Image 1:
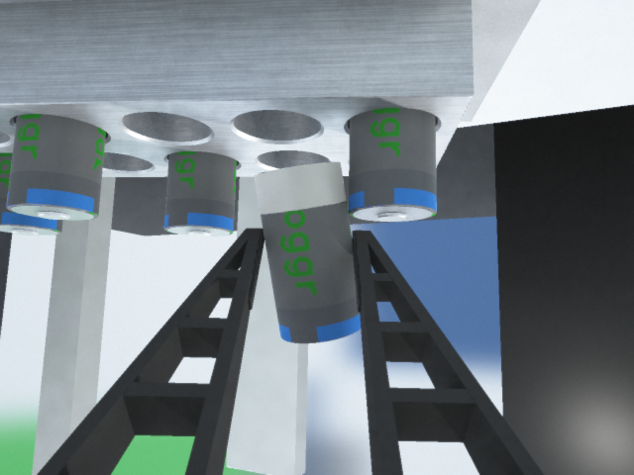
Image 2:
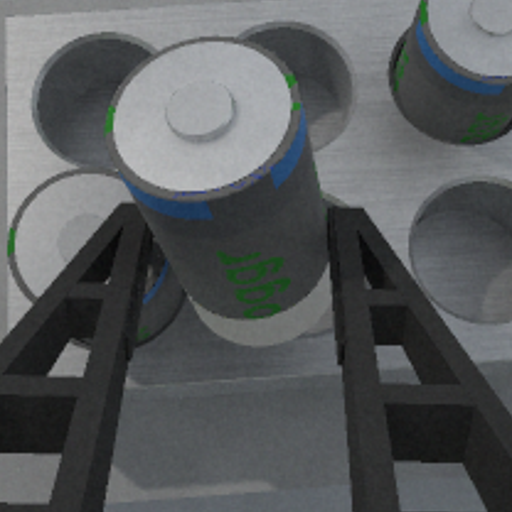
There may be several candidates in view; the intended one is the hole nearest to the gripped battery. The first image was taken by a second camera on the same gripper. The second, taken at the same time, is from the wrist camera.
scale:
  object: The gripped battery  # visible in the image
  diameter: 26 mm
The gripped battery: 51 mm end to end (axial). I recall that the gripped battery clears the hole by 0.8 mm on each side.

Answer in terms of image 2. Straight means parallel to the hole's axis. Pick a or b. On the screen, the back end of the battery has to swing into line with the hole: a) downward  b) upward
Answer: a
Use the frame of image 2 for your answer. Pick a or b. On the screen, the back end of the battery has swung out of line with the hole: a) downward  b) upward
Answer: b
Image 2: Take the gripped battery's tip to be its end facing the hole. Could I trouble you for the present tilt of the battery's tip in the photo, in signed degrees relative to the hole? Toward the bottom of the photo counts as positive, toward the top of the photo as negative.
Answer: +14°
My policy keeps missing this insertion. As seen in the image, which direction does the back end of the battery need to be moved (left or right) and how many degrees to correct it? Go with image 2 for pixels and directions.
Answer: Right, 10 degrees
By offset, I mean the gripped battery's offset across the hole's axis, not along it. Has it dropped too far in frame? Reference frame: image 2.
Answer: Yes
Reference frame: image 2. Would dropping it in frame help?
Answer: No
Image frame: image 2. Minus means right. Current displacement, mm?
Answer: 7.0 mm
